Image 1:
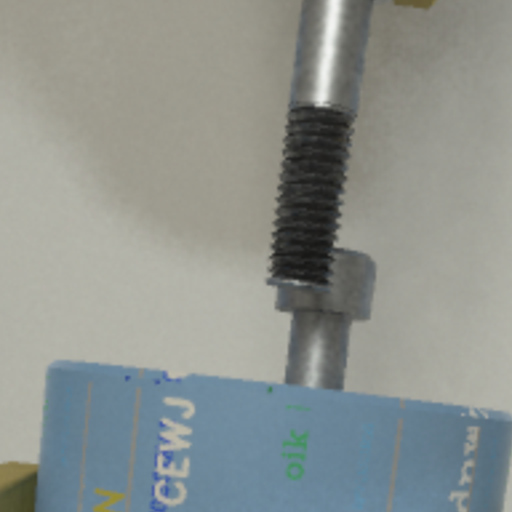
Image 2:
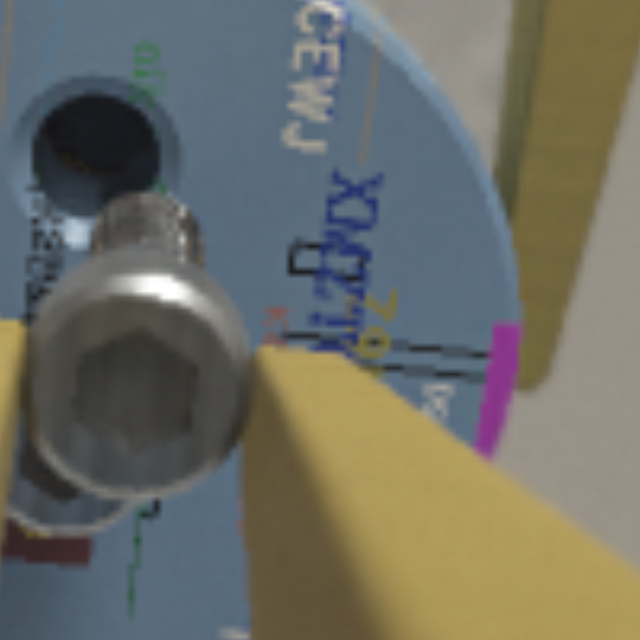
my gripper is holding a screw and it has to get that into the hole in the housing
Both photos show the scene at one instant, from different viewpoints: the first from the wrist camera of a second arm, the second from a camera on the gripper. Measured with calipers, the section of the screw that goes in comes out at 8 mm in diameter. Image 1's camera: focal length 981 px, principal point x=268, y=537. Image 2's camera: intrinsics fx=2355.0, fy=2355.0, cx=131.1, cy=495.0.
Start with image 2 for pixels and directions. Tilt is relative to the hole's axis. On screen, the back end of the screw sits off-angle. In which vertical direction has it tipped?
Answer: Up
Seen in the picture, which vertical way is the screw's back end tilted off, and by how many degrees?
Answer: Up, 2°
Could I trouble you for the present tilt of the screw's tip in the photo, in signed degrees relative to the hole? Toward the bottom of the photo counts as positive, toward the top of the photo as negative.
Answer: +2°
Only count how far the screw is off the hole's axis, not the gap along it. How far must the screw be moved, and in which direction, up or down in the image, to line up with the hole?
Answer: 3.6 mm up
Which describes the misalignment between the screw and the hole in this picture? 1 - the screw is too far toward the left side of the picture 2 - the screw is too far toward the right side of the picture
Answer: 2
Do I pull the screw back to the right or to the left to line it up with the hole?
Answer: left
